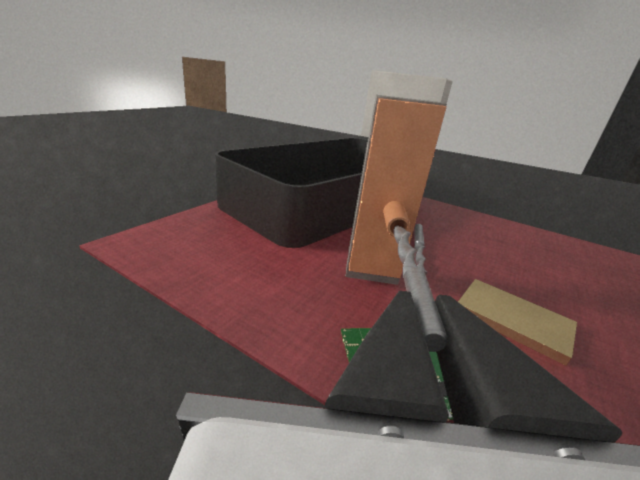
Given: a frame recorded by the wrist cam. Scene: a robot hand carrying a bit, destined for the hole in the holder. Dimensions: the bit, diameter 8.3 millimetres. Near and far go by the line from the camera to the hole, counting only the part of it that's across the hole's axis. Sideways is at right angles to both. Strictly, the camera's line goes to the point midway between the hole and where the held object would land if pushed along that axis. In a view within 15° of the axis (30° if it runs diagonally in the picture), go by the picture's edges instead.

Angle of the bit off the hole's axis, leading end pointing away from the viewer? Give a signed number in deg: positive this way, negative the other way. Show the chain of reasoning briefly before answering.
Leading end at [401, 231]
50 mm back along its center line: [415, 279]
If it were straight, that would be at [417, 286]
The difference has a component of 7.6 px toward the viewer
At about 2.14 px/mm, that's 7.6 / 2.14 = 3.6 mm
Its tail end leans asin(3.6 / 50) = 4° that way, so its leading end points away from the viewer
=> 4
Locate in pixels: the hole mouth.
[398, 227]
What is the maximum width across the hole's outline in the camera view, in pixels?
18
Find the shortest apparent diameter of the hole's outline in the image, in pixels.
16
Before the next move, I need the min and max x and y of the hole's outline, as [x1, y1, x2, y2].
[389, 219, 407, 235]
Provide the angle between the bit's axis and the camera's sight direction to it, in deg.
23
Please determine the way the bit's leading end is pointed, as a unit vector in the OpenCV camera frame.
[0.14, -0.40, 0.91]
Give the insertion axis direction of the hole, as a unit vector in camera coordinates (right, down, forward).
[0.11, -0.46, 0.88]
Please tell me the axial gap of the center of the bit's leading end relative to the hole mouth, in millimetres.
5.8
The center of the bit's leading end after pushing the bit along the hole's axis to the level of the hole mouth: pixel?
[400, 226]
